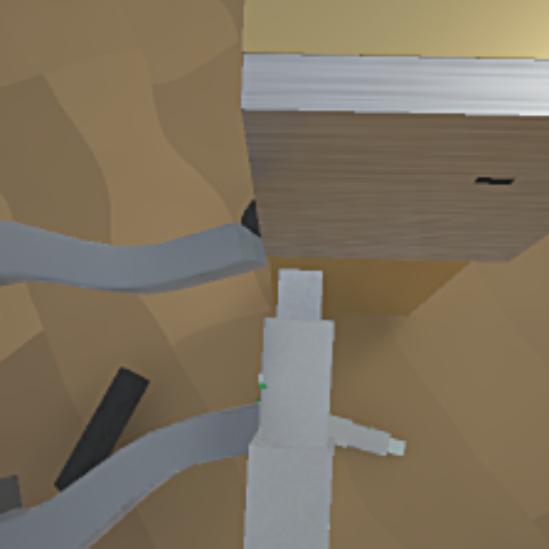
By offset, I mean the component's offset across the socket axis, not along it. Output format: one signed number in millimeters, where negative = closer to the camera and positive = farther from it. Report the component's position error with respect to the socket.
-17

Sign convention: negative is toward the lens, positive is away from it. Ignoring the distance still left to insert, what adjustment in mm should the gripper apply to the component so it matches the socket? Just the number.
17

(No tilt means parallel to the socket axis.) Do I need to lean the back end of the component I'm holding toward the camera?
Yes.

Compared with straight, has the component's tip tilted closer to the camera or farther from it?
Closer to the camera.

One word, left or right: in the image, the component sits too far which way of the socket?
left

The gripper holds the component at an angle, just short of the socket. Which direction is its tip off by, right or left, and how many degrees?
Right, 4.3 degrees

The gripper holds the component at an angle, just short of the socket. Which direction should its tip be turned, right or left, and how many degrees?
Left, 4.3 degrees
